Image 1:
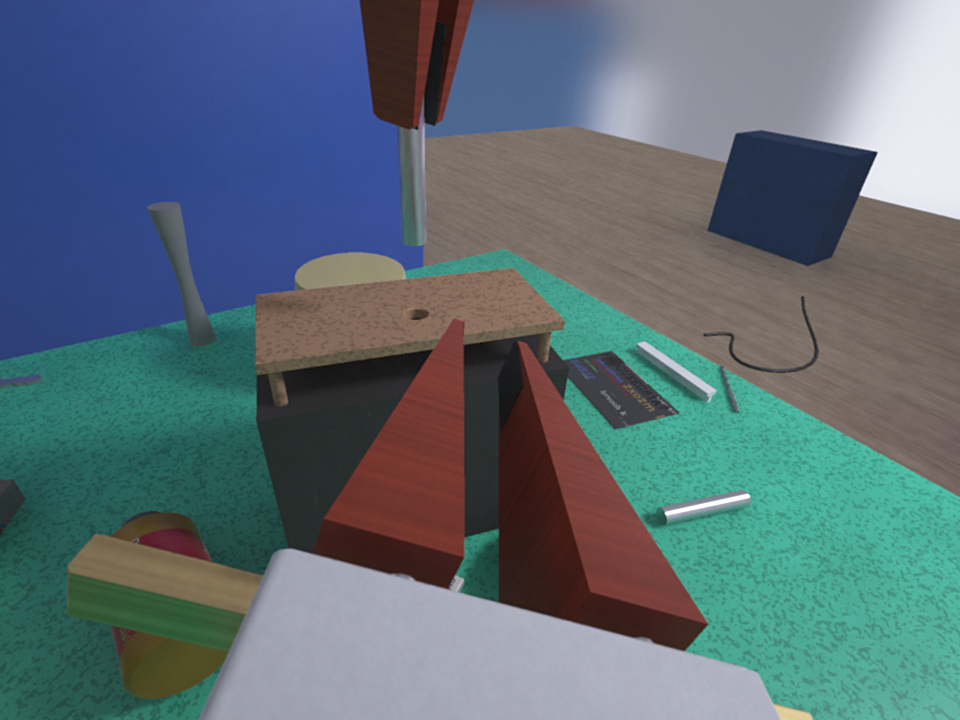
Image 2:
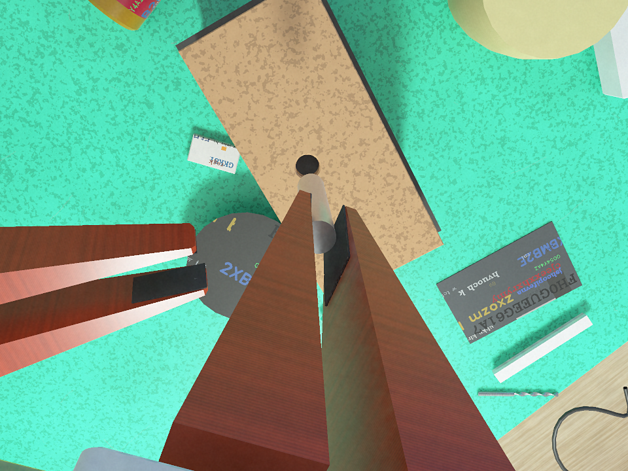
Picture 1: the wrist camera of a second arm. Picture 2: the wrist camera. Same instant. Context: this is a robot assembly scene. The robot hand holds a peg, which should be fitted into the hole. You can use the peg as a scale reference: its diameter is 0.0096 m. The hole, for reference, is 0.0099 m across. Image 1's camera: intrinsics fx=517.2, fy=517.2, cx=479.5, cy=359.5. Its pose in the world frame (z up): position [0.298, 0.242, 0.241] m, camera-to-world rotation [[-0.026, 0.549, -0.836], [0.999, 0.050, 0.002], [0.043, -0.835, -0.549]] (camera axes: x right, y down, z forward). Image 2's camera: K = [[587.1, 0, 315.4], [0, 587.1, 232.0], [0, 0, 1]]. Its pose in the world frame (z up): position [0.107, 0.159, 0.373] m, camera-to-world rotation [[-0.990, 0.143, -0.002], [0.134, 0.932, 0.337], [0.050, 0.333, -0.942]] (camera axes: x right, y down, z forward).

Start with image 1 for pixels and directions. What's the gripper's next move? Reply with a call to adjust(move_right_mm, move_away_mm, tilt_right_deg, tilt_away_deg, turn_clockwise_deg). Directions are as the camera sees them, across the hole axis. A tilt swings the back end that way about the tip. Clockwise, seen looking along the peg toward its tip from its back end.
adjust(0.0, 0.0, 0, 0, 0)
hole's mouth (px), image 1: [416, 313]
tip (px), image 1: [414, 241]
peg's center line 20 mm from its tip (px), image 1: [412, 189]
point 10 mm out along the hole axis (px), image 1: [415, 292]
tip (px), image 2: [310, 186]
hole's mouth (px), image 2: [307, 166]
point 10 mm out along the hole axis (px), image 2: [308, 172]
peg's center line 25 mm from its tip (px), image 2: [313, 206]
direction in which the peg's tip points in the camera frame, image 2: [-0.05, -0.33, 0.94]
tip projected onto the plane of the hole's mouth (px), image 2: [307, 166]
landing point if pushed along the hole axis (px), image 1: [416, 313]
